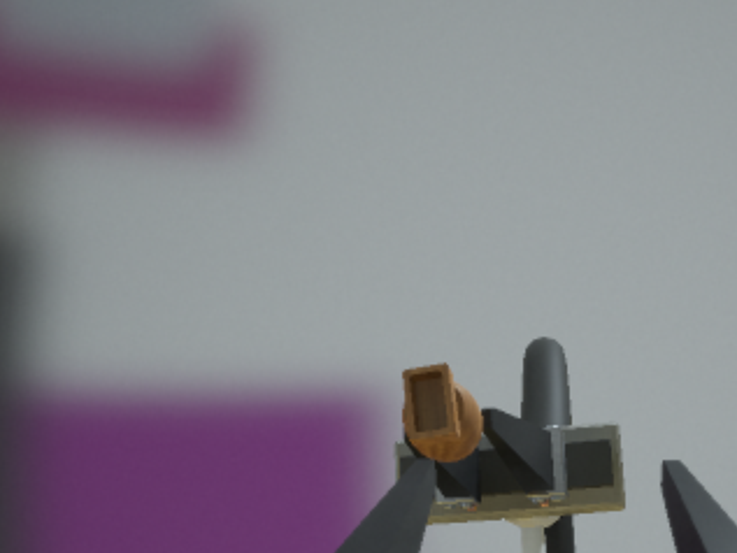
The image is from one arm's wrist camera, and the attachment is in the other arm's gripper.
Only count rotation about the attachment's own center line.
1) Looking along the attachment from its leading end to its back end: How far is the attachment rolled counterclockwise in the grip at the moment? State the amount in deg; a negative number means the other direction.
5
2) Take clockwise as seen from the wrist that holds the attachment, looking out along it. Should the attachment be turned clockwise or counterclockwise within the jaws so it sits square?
counterclockwise
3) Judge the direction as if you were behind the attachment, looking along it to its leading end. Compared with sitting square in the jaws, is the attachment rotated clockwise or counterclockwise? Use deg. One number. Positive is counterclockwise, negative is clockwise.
-5
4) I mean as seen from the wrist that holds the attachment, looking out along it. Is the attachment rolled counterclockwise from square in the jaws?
no
